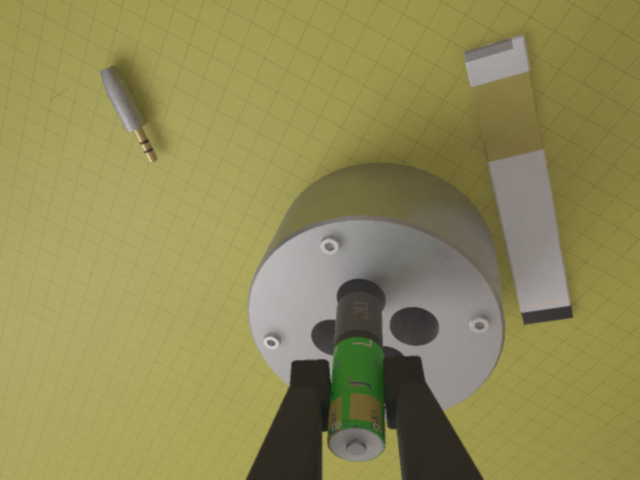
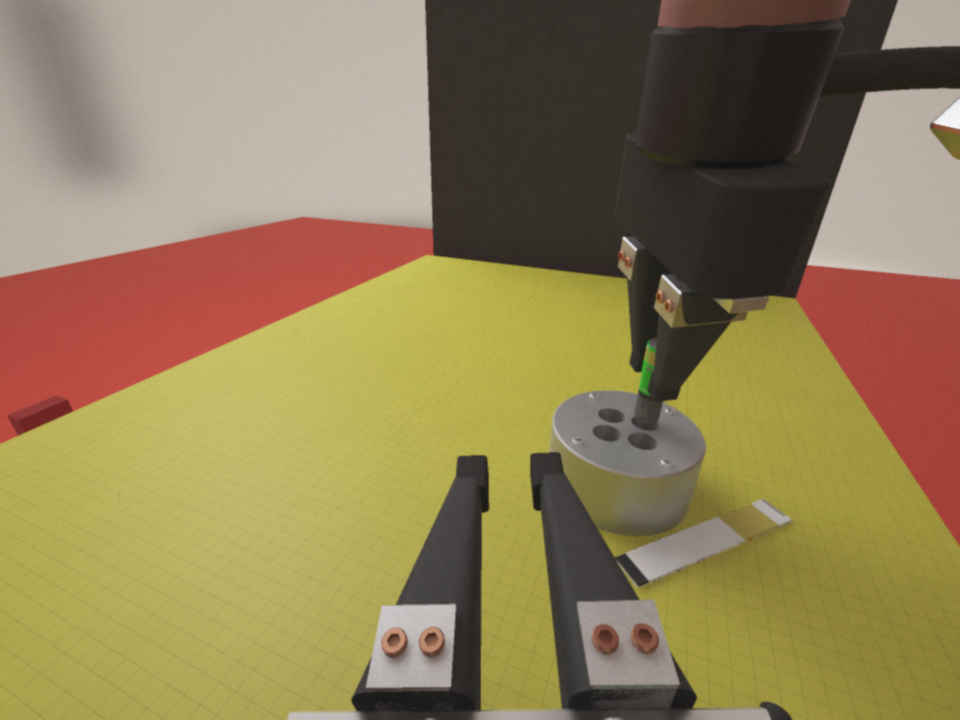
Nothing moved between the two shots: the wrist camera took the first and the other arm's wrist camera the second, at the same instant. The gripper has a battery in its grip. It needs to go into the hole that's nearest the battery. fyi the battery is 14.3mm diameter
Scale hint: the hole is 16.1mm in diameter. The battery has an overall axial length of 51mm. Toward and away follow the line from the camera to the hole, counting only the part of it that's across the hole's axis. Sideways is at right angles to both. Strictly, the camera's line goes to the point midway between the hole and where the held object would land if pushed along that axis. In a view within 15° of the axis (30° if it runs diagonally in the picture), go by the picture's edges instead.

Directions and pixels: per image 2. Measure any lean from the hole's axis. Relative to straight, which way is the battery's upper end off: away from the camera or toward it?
Its upper end is off toward the camera.
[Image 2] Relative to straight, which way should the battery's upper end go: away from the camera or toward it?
Its upper end should go away from the camera.
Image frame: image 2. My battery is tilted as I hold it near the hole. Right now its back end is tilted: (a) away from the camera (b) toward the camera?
b
